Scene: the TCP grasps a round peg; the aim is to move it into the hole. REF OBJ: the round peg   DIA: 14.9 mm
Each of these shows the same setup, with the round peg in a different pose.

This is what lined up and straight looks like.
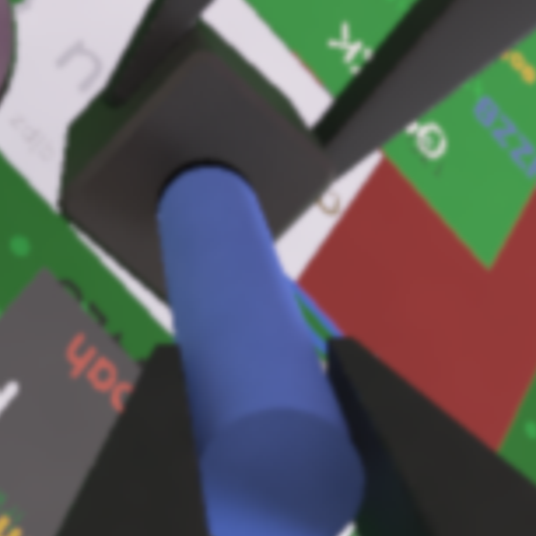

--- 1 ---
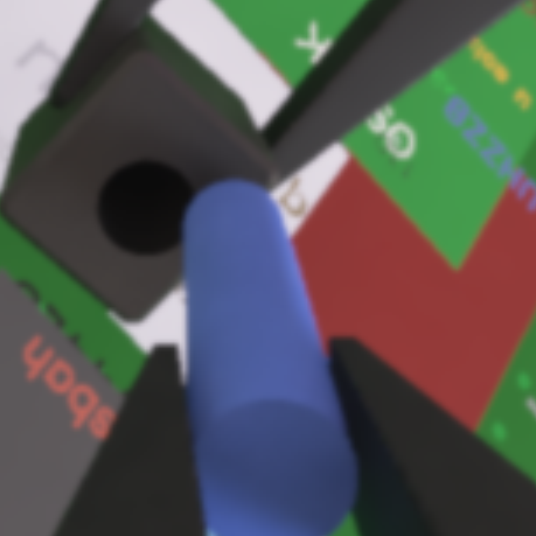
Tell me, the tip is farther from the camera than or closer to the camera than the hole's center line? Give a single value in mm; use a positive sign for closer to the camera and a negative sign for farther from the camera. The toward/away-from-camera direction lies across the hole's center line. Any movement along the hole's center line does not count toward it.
-4.9
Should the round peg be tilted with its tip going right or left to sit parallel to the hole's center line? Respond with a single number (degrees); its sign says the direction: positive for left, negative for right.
3
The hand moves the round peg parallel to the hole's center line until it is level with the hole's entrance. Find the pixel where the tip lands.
(231, 222)
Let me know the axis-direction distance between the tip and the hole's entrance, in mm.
3.5 mm

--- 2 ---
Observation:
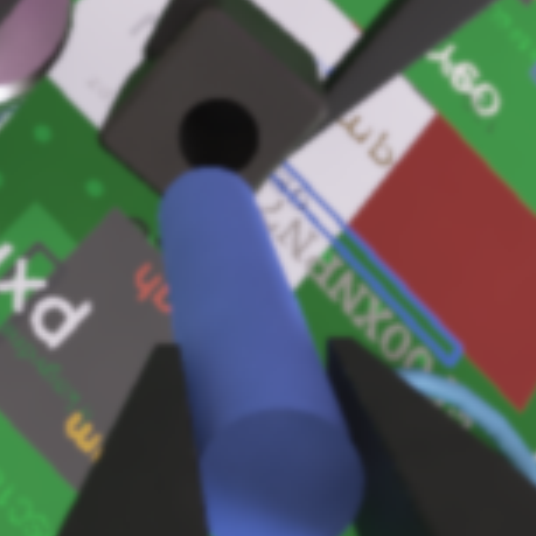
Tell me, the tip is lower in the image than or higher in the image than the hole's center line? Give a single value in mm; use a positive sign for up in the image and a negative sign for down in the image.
0.0
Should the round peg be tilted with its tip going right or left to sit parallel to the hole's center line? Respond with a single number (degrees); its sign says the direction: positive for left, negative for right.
-7
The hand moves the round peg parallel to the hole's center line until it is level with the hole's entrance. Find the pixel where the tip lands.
(218, 137)
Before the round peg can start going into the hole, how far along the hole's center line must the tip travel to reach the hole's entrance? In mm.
Unclear from nearly end-on: probably 41 to 66 mm. A look from the side would help.

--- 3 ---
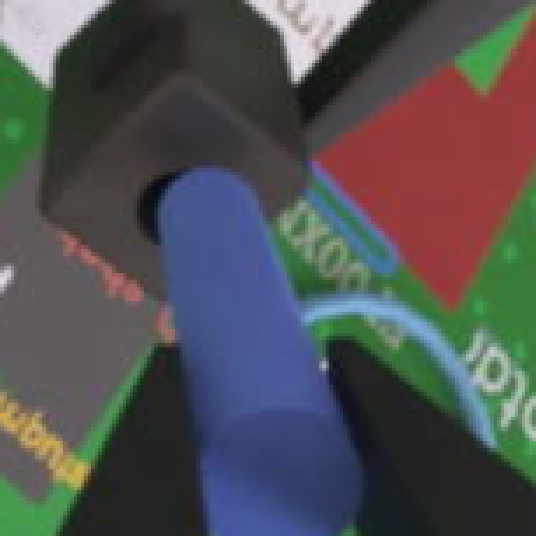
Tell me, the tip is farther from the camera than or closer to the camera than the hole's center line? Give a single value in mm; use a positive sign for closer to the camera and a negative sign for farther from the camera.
4.0
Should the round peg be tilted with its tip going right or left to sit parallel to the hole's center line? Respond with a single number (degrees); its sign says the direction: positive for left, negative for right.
-3
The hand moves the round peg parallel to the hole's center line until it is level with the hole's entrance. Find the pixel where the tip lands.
(206, 188)
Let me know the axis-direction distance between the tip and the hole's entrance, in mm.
7.4 mm
